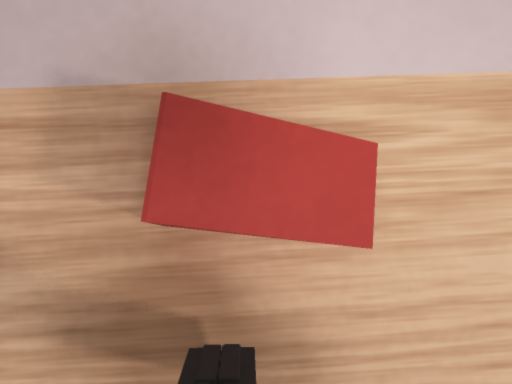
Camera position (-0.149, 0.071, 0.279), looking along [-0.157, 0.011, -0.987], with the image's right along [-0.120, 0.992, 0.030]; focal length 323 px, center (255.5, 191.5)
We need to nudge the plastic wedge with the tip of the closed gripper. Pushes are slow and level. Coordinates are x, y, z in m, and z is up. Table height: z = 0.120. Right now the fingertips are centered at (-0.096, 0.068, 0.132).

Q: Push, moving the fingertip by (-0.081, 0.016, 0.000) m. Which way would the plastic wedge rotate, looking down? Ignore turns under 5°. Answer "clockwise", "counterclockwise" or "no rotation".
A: counterclockwise
